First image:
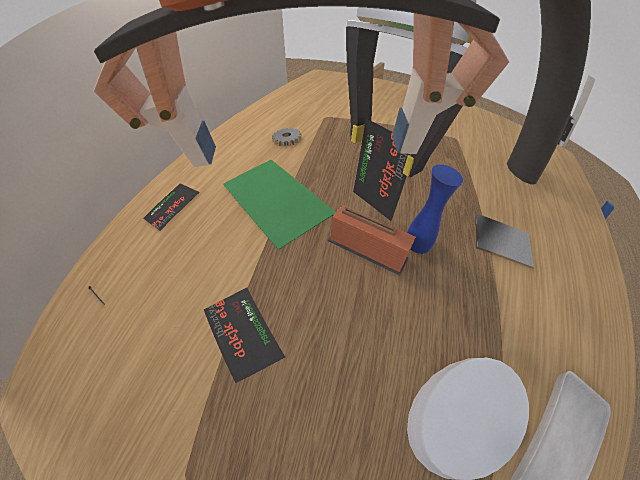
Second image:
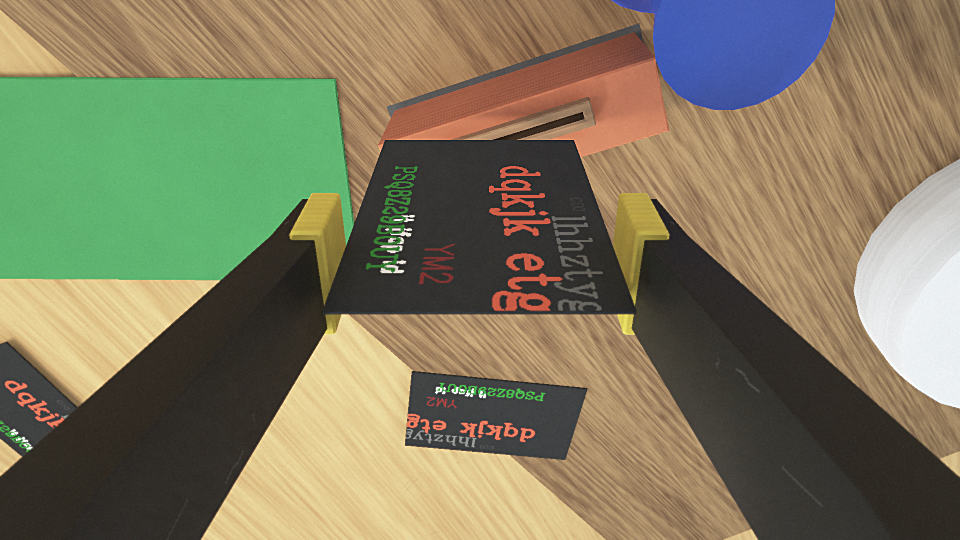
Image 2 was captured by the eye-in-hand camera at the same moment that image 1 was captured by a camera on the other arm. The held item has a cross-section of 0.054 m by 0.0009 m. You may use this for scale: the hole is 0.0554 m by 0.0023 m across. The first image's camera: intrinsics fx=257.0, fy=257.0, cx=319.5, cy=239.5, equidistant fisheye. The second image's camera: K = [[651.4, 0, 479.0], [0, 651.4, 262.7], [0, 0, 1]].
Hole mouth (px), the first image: [369, 219]
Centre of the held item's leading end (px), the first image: [371, 205]
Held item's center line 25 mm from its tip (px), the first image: [376, 186]
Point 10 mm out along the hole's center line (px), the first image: [370, 212]
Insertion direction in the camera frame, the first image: [-0.03, 0.66, 0.75]
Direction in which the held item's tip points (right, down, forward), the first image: [-0.05, 0.64, 0.77]
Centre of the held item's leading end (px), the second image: [479, 141]
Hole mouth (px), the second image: [495, 143]
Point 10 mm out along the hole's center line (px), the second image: [495, 155]
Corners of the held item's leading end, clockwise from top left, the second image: [389, 139], [569, 139], [568, 142], [390, 142]
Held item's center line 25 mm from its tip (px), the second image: [479, 175]
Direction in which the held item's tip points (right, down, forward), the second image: [0.00, -0.50, 0.86]
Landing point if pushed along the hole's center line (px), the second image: [480, 126]
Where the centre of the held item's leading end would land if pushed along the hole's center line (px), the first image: [369, 214]
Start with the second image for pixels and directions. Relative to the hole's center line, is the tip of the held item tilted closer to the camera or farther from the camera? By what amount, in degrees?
0°
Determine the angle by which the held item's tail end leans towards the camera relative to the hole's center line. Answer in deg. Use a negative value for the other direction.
0
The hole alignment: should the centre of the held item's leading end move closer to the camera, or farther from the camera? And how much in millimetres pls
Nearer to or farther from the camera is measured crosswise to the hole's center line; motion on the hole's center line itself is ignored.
4.9 mm farther
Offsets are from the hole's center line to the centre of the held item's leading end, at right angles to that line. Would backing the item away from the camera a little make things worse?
No
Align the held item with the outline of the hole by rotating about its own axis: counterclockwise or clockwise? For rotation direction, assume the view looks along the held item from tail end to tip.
Counterclockwise
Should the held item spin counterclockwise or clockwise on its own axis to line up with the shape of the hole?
Counterclockwise
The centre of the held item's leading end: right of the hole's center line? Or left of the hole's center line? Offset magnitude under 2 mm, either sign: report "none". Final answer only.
Left
